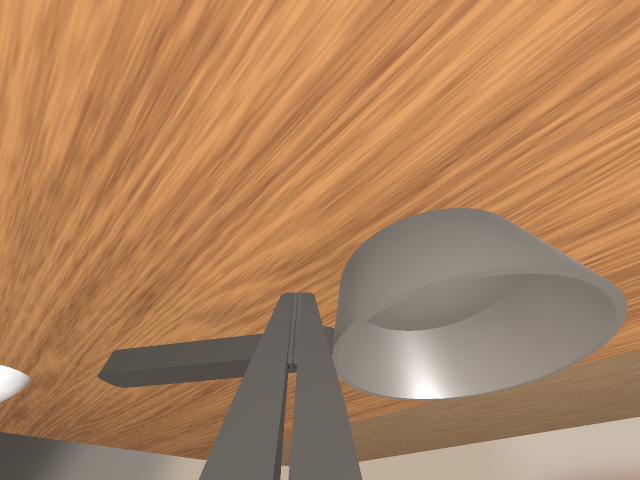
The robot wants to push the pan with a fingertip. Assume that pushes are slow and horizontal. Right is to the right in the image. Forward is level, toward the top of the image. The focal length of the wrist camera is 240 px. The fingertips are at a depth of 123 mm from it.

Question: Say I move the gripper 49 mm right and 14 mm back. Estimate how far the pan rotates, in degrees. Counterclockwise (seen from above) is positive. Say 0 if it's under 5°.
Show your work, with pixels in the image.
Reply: The push goes from (298, 295) to (387, 311).
In the image, it goes mostly right.
The center of mass is at (417, 308). Projected to the push's height, it's at (421, 318).
The push's line passes through the center of mass.
Pushing right, through the center of mass, slides it with almost no turn.
Answer: 0

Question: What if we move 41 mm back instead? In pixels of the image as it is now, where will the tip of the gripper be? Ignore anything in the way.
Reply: (302, 336)

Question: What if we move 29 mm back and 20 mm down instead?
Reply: (302, 298)

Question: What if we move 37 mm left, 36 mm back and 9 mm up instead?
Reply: (237, 348)

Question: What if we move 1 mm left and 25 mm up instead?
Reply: (292, 342)

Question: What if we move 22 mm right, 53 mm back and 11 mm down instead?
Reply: (334, 330)
